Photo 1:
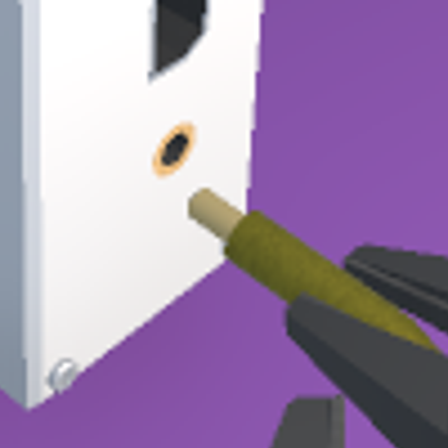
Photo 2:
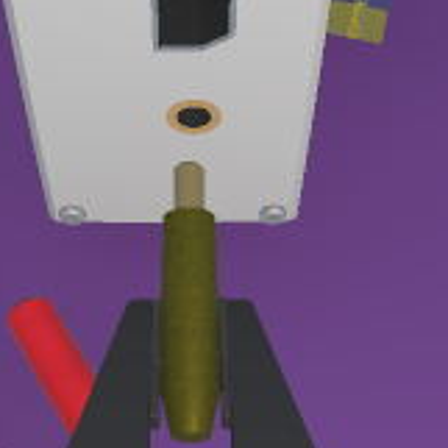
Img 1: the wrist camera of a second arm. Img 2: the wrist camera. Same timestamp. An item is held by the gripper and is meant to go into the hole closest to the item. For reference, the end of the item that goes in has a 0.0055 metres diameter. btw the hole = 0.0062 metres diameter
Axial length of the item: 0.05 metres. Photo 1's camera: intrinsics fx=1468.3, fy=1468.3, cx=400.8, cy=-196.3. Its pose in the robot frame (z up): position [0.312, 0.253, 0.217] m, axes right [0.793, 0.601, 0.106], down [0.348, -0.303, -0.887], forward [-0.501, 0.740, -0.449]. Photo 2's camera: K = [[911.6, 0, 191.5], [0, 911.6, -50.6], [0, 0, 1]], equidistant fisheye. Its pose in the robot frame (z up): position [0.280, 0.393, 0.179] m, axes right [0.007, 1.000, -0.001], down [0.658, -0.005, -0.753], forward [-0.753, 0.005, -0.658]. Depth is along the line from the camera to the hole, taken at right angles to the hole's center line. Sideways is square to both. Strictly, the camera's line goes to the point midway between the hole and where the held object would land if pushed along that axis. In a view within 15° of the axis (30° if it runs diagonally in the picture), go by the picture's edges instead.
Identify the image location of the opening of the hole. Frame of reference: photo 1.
x=174, y=149

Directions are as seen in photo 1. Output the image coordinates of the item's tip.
x=195, y=200

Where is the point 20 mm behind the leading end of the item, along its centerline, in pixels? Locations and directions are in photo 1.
x=285, y=264

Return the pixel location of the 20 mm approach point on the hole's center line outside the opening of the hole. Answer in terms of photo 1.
x=263, y=207

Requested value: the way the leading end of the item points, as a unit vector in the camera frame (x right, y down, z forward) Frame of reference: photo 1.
[-0.79, -0.39, 0.48]

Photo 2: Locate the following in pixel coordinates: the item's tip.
x=188, y=166

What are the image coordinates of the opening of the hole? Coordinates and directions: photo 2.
x=193, y=117

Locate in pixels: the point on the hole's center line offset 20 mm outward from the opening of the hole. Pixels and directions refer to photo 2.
x=194, y=212

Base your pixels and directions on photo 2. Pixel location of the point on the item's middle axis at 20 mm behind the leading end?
x=189, y=266

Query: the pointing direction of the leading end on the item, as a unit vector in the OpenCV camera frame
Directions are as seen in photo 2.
[-0.01, -0.69, 0.72]

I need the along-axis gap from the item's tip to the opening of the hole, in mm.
6.1

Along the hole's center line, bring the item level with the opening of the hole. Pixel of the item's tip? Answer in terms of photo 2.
x=188, y=139

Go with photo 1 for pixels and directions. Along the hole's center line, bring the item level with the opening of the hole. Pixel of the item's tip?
x=169, y=182

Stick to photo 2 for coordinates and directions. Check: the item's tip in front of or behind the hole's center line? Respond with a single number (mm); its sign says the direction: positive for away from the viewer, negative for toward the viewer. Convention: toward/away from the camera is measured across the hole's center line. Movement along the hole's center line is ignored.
6.6

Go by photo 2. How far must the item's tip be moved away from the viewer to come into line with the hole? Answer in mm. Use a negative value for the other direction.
-6.6

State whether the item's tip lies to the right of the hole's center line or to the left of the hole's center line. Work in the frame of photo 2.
Left

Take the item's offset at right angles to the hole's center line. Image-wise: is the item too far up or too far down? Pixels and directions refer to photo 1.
Too far down
